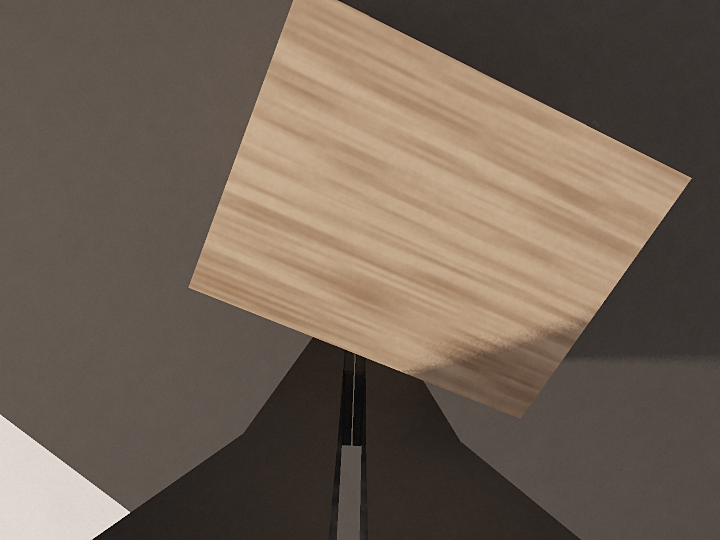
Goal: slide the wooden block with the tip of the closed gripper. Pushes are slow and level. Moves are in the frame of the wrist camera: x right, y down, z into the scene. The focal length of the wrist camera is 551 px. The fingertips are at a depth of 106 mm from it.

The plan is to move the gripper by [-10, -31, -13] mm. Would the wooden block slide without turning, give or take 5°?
No

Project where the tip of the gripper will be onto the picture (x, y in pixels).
[296, 193]

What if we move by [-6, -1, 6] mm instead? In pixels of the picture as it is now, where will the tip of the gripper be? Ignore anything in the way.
[323, 351]
